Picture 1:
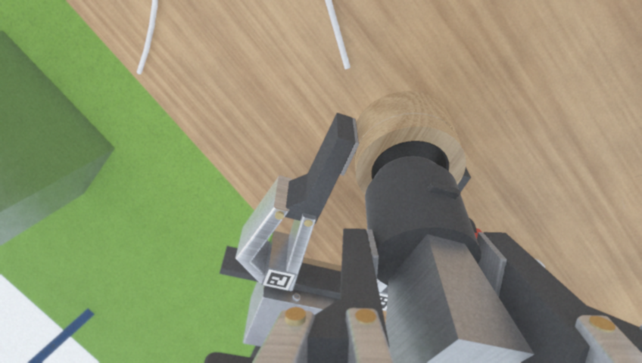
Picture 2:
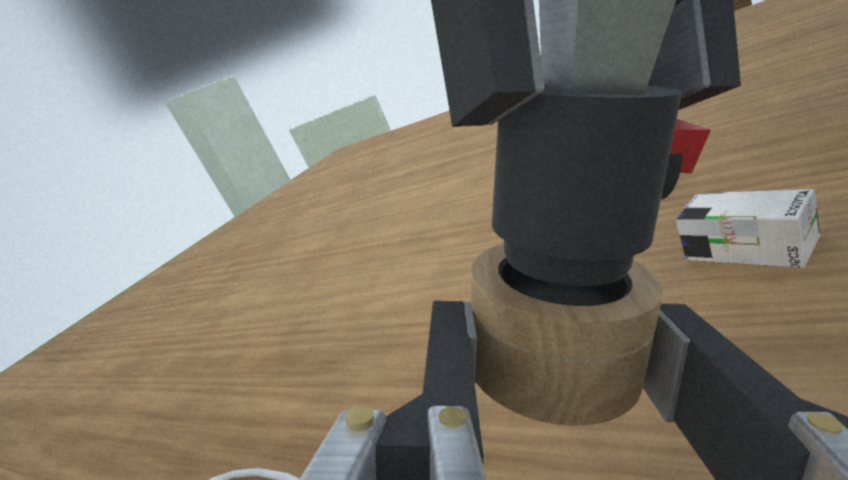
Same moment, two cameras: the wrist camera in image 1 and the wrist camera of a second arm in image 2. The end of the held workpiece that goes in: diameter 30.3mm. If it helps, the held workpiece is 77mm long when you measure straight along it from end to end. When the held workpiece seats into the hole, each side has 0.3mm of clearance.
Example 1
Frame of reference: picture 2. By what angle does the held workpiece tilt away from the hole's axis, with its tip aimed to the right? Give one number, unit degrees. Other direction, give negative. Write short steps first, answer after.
Tip at [565, 258]
50 mm back along its center line: [592, 38]
If it were straight, that would be at [592, 38]
The difference has a component of 0.0 px to the left
At about 5.08 px/mm, that's 0.0 / 5.08 = 0.0 mm
Its rear end leans asin(0.0 / 50) = 0° that way
Answer: 0

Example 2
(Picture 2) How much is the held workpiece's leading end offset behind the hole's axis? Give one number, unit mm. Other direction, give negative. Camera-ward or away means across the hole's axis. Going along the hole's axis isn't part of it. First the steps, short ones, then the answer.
Picture 2: tip at [565, 258], hole at [563, 273]
Picture 1: tip at [407, 183], hole at [409, 171]
Let g be the gap along the axis, d the offset away from picture 2's camera, and s the offset to the right in picture 2
s ≈ 0.1 mm
In picture 2 it looks 3.6 mm out along the axis: 0.91 g + 0.42 d = 3.6
In picture 1 it looks -1.8 mm across the axis (right is positive): 0.81 d + 0.59 s = -1.8
Solving: g = 5.0 mm, d = -2.3 mm
Answer: -2.3

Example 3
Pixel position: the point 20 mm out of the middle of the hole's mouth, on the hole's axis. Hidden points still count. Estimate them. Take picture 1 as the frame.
[417, 205]

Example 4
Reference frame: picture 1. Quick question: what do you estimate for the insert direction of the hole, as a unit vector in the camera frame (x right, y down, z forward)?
[0.03, -0.67, 0.74]

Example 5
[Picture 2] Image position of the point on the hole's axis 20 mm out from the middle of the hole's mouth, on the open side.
[572, 197]

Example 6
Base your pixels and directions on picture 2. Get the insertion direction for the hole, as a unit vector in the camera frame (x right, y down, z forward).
[-0.01, 0.93, 0.38]

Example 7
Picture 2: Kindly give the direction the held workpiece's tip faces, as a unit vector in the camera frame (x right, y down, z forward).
[-0.01, 0.93, 0.38]

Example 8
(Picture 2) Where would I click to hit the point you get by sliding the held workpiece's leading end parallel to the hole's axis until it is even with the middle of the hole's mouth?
[562, 277]

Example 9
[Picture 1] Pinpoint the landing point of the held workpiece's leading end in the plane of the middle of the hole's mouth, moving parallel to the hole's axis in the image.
[406, 175]
